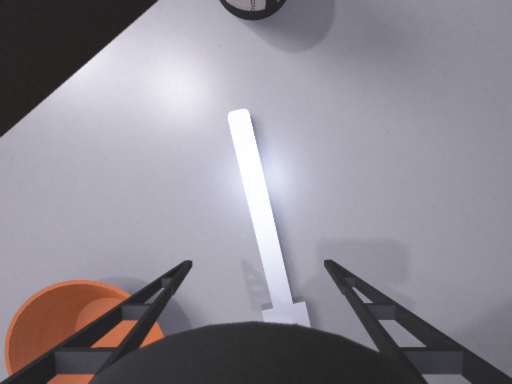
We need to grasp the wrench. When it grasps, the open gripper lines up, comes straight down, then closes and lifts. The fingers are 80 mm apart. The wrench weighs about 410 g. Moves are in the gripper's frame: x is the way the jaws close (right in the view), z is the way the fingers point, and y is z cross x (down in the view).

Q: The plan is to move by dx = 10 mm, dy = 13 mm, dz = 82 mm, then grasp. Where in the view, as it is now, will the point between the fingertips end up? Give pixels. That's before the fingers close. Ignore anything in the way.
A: [269, 244]

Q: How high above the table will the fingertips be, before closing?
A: 8 mm

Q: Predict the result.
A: It's held firmly, and lifts cleanly.

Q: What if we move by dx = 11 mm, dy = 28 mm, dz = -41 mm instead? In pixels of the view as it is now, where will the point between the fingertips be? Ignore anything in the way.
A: [282, 352]

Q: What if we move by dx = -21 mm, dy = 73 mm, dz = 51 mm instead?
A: [233, 326]

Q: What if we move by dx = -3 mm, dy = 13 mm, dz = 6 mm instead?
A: [253, 279]

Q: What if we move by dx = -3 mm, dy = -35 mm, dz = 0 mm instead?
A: [251, 206]

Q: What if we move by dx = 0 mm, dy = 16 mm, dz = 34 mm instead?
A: [258, 266]

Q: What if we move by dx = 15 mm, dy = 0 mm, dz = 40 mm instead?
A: [278, 243]

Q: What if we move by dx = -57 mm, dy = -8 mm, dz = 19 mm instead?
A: [174, 242]

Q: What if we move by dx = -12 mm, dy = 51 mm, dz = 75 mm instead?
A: [245, 287]
